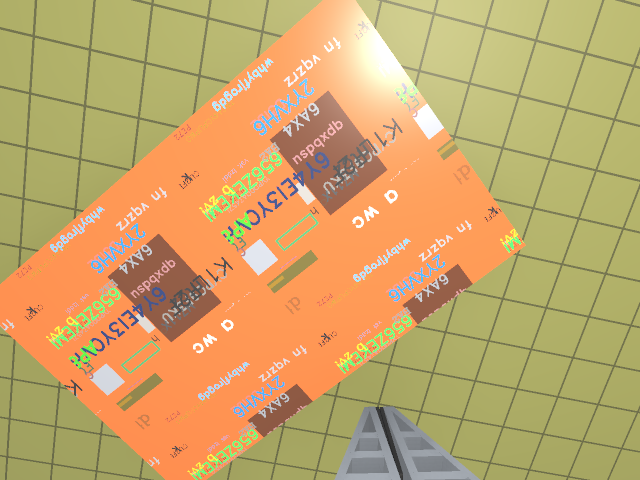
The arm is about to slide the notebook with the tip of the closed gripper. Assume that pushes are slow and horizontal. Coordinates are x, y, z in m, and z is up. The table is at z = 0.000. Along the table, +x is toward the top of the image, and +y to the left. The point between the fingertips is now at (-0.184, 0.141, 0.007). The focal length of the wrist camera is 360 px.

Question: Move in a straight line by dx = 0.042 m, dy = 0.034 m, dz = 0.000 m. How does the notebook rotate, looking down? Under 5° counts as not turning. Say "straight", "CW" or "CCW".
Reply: straight
